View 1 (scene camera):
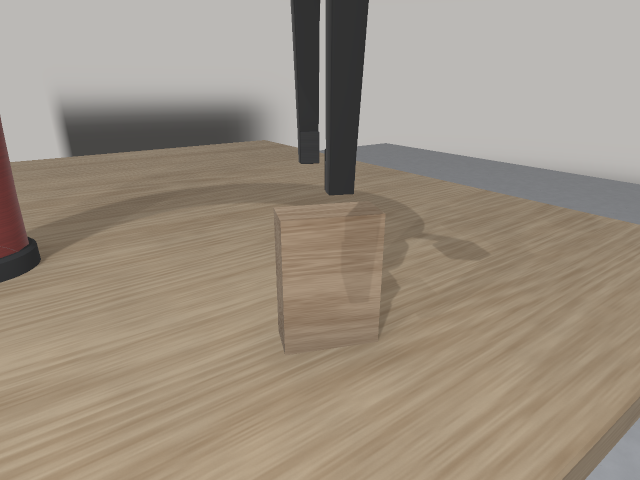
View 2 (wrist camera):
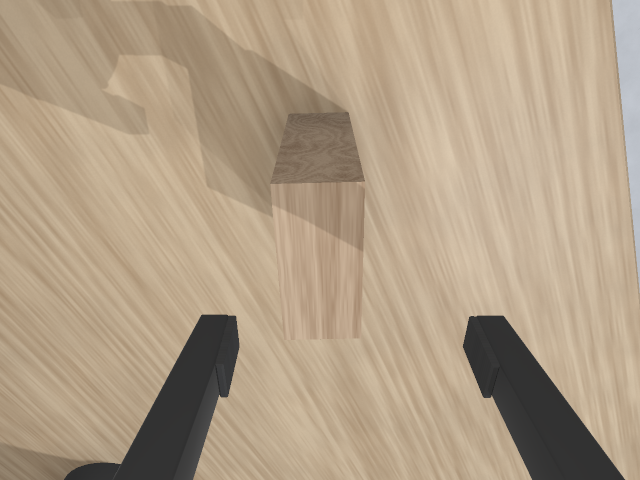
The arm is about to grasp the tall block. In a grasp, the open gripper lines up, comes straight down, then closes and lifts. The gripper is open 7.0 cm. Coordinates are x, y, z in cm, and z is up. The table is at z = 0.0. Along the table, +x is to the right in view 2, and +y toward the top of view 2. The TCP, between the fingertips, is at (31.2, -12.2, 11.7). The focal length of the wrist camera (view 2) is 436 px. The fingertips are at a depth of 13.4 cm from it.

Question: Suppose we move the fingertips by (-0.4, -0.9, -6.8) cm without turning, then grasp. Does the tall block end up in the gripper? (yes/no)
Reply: yes

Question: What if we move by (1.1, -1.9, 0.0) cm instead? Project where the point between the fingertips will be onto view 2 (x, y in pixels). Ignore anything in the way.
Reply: (382, 374)

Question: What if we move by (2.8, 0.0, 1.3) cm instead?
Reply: (453, 361)

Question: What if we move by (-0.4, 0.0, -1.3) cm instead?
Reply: (336, 305)

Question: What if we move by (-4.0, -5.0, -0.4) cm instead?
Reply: (237, 427)
